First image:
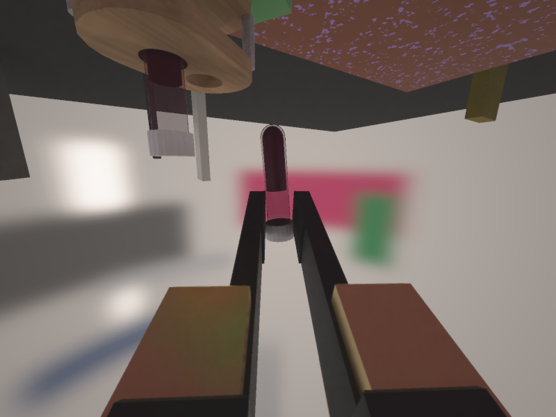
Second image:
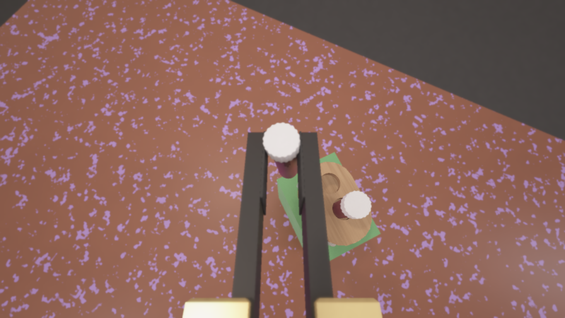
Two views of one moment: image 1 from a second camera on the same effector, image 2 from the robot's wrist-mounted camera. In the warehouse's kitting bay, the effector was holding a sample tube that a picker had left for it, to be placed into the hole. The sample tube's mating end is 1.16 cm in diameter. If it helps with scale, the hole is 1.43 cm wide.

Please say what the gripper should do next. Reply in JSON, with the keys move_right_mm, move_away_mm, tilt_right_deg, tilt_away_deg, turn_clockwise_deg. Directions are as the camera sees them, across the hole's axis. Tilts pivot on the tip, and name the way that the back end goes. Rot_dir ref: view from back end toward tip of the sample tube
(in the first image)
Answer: {"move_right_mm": -28.2, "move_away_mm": -1.2, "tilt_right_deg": -5, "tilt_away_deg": 0, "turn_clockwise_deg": 0}
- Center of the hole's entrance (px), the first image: (204, 81)
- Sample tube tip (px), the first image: (271, 124)
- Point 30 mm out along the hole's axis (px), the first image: (209, 156)
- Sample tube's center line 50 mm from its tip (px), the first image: (279, 228)
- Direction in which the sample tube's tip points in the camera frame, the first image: [-0.07, -0.97, -0.22]
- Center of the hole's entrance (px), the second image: (329, 183)
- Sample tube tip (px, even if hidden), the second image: (288, 171)
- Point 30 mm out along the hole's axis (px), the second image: (340, 173)
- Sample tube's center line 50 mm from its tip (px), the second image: (282, 143)
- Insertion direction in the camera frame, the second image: [0.00, 0.28, 0.96]
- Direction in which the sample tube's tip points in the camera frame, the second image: [0.08, 0.28, 0.96]
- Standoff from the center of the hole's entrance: 15.3 mm
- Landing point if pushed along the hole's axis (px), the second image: (288, 176)
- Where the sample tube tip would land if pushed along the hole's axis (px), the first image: (272, 87)

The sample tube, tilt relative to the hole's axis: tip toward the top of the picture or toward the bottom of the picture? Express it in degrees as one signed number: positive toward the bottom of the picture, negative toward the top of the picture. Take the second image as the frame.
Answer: 0
